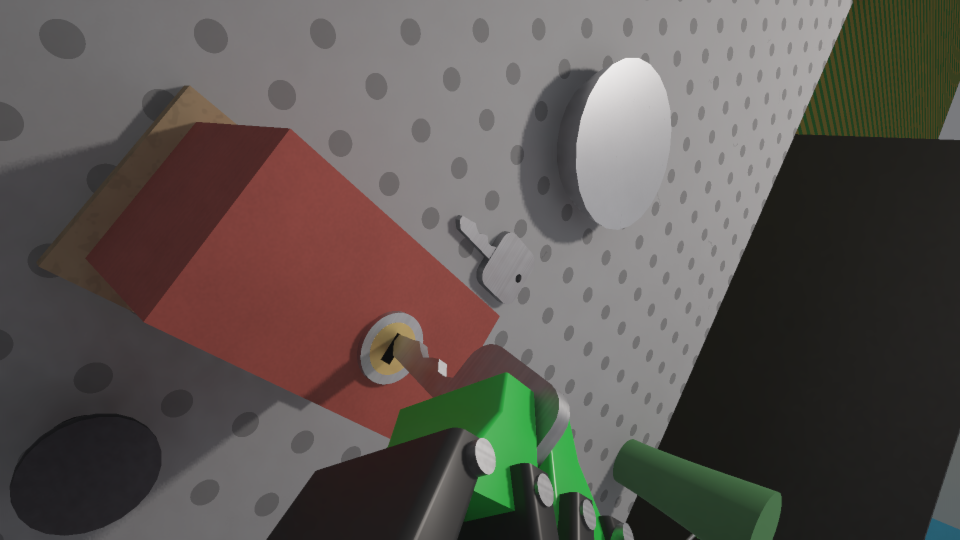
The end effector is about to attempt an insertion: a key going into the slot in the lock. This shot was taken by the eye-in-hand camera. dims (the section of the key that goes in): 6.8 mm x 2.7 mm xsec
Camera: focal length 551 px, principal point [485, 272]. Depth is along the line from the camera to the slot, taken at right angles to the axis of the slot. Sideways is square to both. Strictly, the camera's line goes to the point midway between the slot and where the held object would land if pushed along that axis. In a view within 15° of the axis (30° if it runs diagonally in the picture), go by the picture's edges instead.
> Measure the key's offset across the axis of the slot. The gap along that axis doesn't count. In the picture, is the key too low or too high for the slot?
It's too high in the picture.
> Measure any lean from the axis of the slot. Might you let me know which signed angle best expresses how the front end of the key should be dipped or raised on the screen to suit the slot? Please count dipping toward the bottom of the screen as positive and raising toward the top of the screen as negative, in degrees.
+10.1°
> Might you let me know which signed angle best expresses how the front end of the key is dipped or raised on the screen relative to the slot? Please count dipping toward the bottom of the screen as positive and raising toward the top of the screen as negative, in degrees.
-10.1°
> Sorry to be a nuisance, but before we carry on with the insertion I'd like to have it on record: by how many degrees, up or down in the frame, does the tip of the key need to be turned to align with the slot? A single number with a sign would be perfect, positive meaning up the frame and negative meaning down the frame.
-10.1°
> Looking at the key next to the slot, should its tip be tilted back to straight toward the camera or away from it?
Its tip should be tilted back toward the camera.
